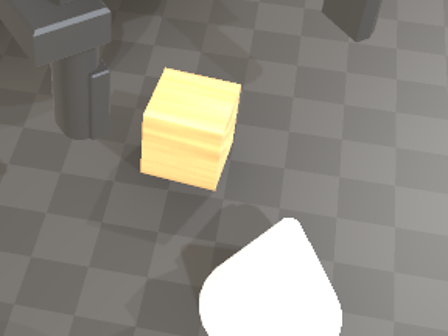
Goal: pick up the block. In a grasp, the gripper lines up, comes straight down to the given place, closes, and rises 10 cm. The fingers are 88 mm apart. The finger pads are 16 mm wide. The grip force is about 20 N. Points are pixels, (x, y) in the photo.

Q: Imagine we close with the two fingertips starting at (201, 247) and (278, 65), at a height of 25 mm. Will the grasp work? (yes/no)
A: no
